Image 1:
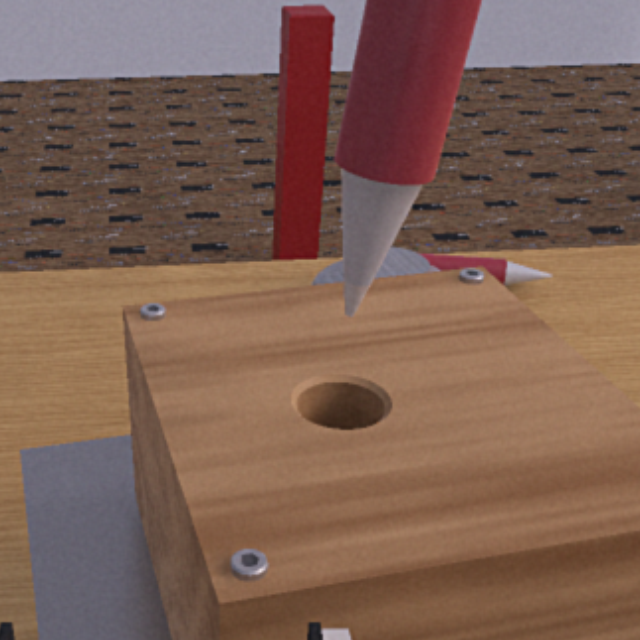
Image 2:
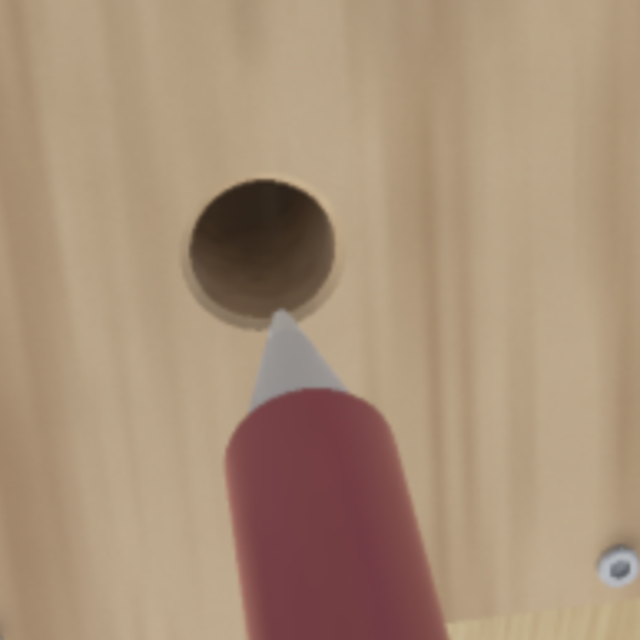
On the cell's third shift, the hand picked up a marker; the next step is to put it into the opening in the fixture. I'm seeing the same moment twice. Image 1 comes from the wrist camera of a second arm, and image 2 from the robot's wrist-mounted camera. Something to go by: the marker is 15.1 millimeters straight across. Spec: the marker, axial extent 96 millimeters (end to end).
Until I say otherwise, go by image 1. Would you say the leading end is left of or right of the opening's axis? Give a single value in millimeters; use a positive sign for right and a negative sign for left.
0

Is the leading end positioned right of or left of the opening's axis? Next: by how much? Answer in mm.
0 mm

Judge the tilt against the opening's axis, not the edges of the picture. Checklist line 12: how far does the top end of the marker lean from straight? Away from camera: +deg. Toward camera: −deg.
2.0°

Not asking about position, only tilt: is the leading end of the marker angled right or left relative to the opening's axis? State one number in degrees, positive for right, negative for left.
-7.1

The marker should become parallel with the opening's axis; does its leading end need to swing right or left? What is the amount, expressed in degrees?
right, 7.1°
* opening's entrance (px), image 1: [341, 400]
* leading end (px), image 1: [349, 314]
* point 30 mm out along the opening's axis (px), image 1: [356, 240]
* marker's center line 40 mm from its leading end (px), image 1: [409, 59]
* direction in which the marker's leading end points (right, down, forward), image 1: [-0.12, 0.82, 0.56]
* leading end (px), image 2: [281, 316]
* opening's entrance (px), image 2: [264, 253]
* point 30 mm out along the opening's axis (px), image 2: [297, 372]
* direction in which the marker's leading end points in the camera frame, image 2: [-0.13, -0.60, 0.79]
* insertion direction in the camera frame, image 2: [-0.14, -0.49, 0.86]
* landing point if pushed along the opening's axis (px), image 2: [263, 253]
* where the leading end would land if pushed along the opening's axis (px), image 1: [341, 400]

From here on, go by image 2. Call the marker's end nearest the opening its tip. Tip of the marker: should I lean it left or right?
Left.
